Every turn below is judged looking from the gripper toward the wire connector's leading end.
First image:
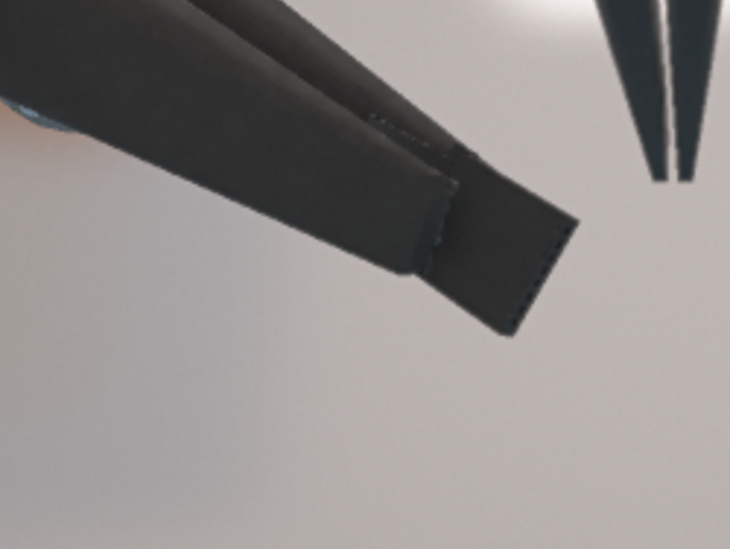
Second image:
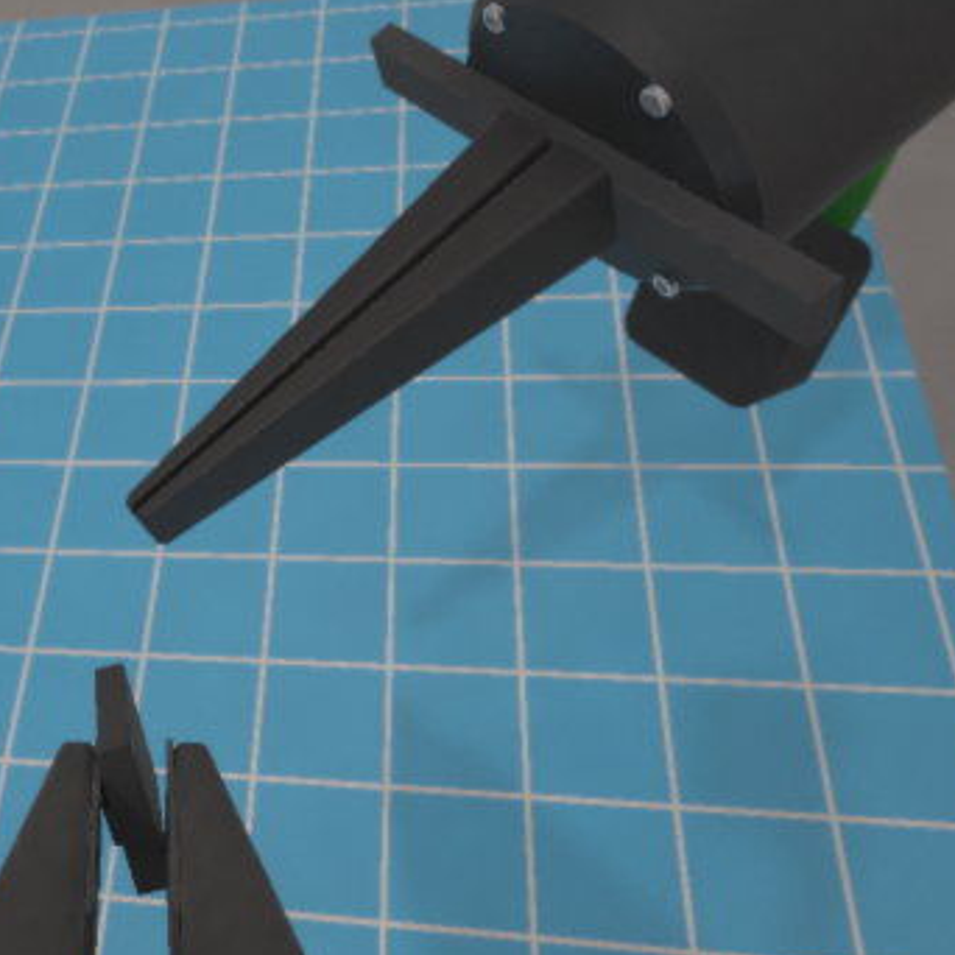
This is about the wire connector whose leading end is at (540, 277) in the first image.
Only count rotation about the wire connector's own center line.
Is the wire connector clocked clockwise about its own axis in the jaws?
No
